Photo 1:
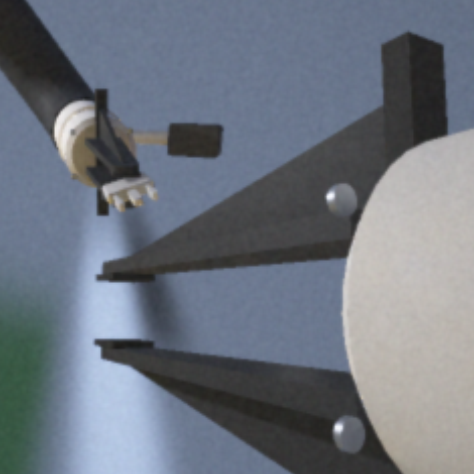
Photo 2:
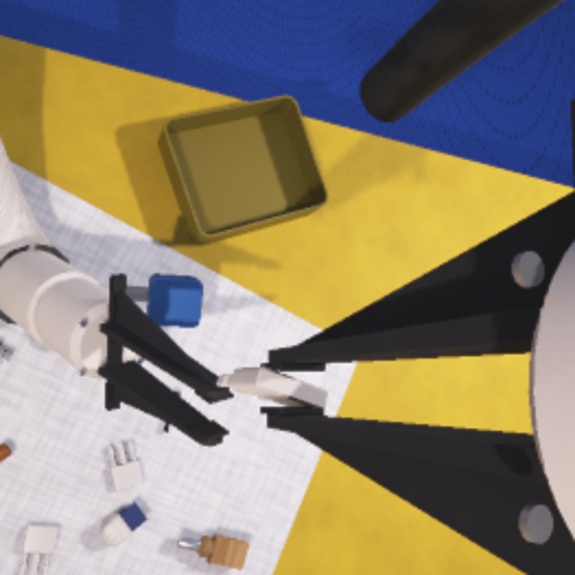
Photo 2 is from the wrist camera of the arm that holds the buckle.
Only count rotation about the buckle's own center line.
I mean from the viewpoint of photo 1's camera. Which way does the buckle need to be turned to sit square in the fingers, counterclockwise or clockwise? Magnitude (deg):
clockwise, 17°

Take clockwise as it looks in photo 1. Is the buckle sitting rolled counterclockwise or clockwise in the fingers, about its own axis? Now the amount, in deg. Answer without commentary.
counterclockwise, 17°

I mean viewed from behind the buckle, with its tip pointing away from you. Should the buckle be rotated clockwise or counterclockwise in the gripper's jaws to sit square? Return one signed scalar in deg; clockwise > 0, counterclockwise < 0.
-17

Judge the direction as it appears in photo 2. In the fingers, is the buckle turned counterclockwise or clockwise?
clockwise
